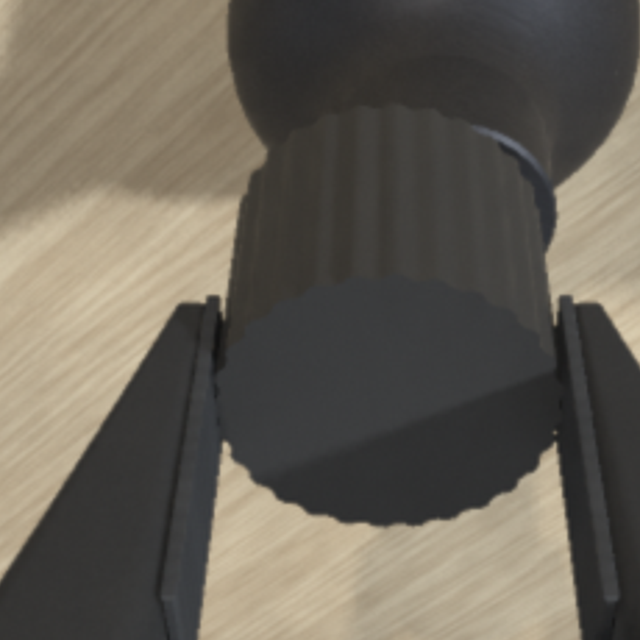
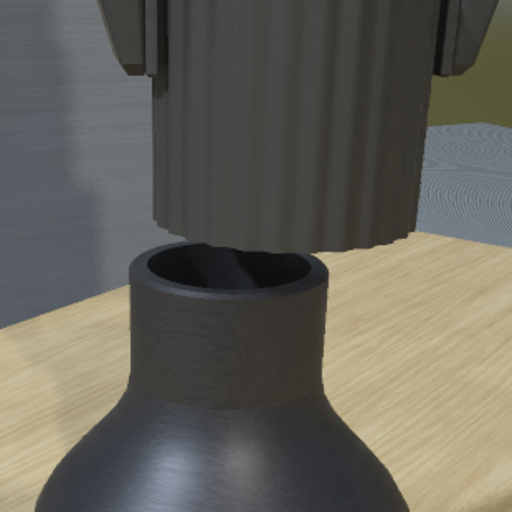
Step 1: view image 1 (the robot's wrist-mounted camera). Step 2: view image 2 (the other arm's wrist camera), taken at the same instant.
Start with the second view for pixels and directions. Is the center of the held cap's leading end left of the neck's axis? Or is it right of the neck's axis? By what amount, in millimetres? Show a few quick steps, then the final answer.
Leading end at (283, 217), neck at (228, 264)
Gap along the axis ≈ 7.2 mm
Pushed straight on, it lands at (280, 270)
Its miss has a component of 52.1 px right
Scale that way ≈ 7.41 px/mm
Offset = 52.1 / 7.41 = 7.0 mm
=> 7.0 mm right
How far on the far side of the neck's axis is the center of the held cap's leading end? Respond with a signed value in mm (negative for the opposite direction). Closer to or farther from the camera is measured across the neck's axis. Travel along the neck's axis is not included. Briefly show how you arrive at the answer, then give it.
The second view: leading end at (283, 217), neck at (228, 264)
The first view: leading end at (388, 234), neck at (442, 223)
Let g be the gap along the axis, d the offset away from the second view's camera, and s the offset to the right in the second view
s ≈ 7.0 mm
In the second view it looks 6.2 mm out along the axis: 0.96 g + 0.28 d - 0.01 s = 6.2
In the first view it looks 0.9 mm out along the axis: 0.59 g + 0.77 d - 0.22 s = 0.9
Solving: g = 7.2 mm, d = -2.4 mm
=> -2.4
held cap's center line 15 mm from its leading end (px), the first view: (388, 320)
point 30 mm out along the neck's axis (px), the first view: (450, 398)
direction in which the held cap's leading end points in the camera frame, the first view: [0.00, -0.66, 0.75]
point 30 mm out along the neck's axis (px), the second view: (235, 29)
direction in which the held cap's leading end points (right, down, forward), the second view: [-0.01, 0.91, 0.41]
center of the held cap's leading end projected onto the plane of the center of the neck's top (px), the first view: (388, 197)
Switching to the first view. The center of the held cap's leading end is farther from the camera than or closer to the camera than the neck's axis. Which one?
closer
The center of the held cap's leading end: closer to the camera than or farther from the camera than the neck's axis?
closer
